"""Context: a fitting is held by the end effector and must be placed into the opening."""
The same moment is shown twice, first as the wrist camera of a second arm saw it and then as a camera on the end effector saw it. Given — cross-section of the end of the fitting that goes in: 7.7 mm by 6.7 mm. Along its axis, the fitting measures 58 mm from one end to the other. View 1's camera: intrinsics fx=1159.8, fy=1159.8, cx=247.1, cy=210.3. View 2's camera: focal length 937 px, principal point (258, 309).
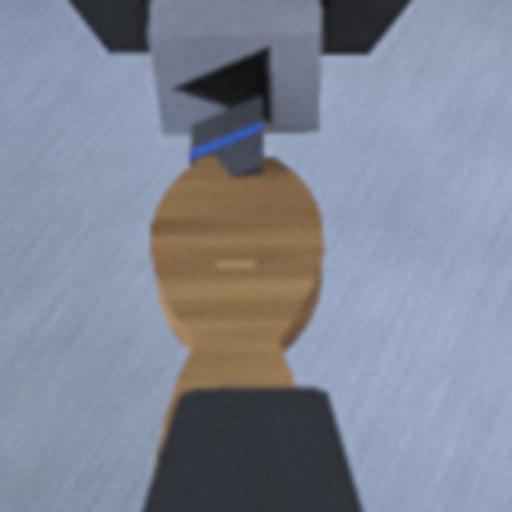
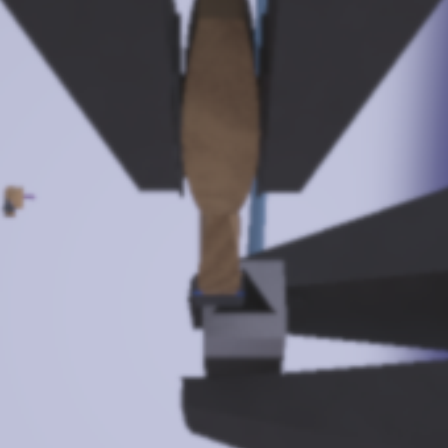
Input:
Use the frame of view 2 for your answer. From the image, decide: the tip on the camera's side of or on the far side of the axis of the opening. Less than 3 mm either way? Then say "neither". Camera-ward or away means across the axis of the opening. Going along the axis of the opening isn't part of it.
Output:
neither
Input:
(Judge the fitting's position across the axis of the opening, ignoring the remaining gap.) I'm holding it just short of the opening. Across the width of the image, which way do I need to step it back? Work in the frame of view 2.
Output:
To the right.
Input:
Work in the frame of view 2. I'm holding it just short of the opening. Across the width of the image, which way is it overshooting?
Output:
To the left.
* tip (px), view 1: (238, 123)
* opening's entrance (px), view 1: (238, 87)
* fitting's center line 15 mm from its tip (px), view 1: (238, 257)
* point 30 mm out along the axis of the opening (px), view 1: (234, 385)
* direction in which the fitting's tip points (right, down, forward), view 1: [0.00, -0.80, 0.59]
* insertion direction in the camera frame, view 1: [0.00, -0.81, 0.59]
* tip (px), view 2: (218, 294)
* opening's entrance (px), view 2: (244, 297)
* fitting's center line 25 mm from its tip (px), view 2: (219, 193)
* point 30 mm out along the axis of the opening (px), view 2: (249, 173)
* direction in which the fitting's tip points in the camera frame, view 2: [-0.04, 0.54, 0.84]
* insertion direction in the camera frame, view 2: [-0.03, 0.55, 0.84]
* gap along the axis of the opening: 0.8 mm
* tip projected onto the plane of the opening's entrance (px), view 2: (218, 297)
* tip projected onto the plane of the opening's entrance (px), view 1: (239, 116)
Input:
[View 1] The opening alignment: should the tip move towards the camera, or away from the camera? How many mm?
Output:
4.1 mm towards
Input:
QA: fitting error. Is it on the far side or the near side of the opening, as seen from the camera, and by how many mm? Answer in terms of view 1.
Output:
Far side, 4.1 mm
